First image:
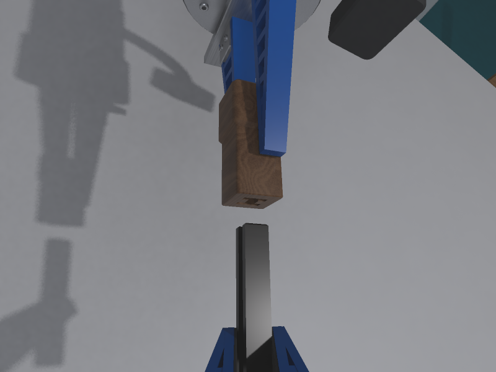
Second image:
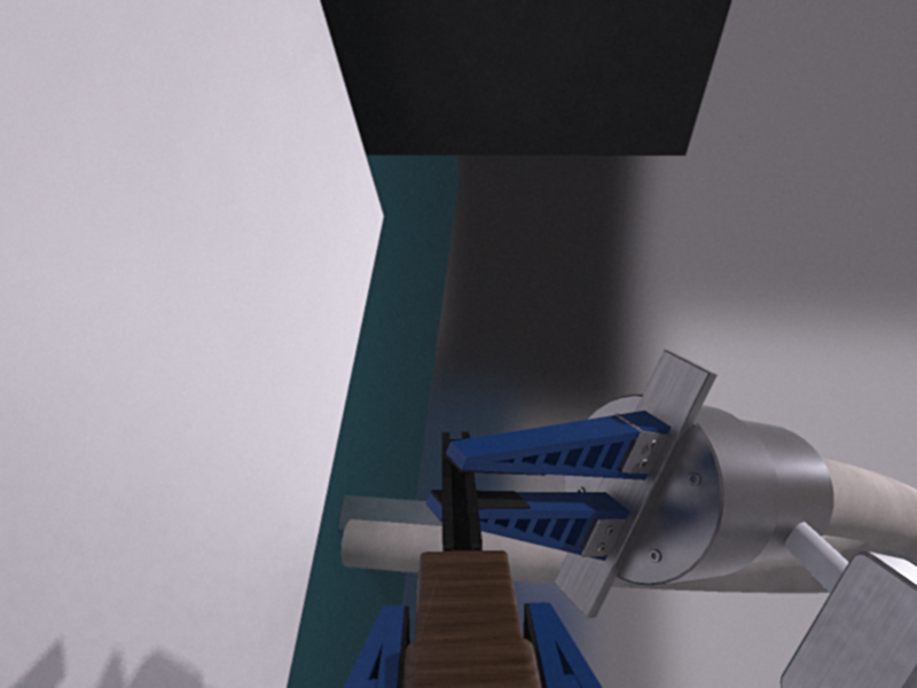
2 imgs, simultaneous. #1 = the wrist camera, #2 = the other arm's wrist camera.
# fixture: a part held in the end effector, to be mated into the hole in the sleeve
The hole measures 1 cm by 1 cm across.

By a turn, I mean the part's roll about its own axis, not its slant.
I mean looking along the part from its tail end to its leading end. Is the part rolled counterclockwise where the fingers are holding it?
no
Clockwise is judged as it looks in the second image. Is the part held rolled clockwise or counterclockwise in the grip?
counterclockwise
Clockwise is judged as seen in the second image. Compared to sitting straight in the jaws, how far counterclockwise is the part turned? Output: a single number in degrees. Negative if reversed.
21
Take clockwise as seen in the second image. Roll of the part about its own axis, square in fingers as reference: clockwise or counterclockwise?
counterclockwise
